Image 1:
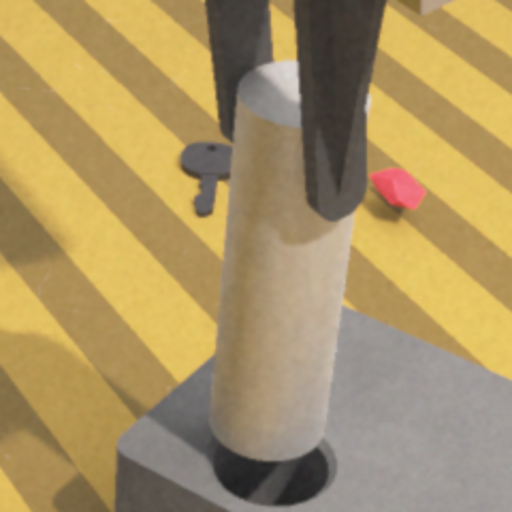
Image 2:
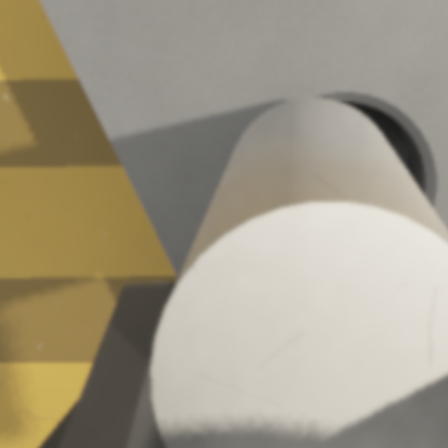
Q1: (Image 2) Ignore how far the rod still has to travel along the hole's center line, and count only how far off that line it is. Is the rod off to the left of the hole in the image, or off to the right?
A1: It's off to the left.
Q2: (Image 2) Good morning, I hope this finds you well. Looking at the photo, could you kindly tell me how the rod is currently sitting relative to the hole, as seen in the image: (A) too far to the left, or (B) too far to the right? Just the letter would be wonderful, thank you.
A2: A
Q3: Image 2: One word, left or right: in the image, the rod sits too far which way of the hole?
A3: left
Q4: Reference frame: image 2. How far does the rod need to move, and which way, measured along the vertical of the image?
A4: 1.8 mm toward the bottom
